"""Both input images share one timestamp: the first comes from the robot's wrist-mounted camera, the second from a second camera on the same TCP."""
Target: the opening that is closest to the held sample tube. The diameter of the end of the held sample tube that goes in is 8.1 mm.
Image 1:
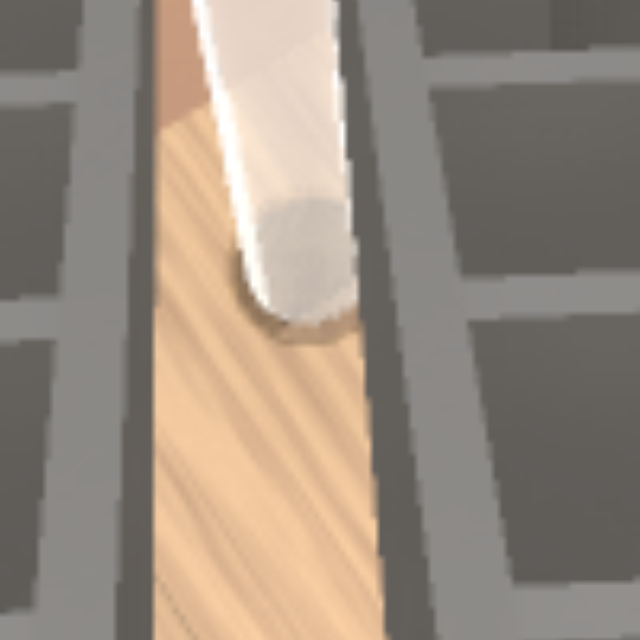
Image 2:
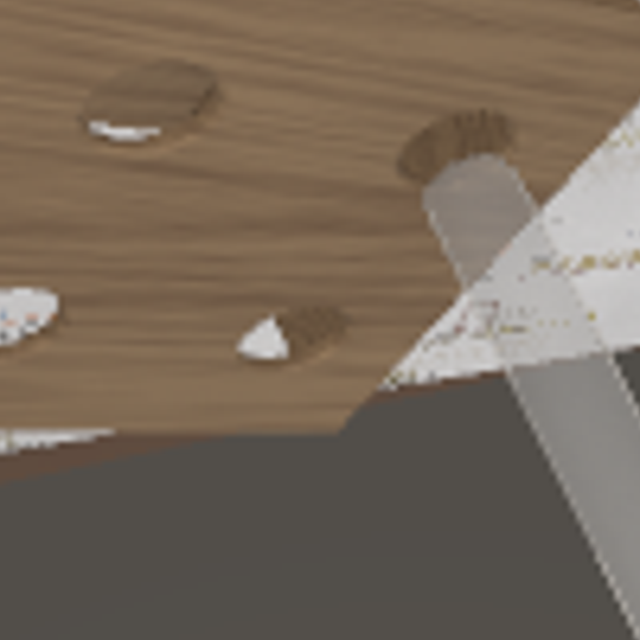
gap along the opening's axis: 4.0 mm
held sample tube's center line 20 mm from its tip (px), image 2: (568, 382)
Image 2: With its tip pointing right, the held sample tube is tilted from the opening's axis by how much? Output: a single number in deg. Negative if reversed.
-2.4
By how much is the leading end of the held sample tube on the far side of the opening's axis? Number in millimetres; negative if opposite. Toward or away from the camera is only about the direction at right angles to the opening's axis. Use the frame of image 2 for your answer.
-1.6
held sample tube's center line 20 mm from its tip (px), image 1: (290, 146)
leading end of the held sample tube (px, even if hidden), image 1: (308, 268)
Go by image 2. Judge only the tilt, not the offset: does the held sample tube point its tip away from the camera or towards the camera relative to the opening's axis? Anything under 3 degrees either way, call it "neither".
neither
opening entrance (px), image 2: (457, 152)
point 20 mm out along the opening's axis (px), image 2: (547, 352)
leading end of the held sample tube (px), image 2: (467, 183)
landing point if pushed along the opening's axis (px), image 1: (309, 289)
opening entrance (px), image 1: (309, 266)
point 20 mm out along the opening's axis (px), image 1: (304, 147)
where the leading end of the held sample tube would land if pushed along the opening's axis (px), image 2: (450, 144)
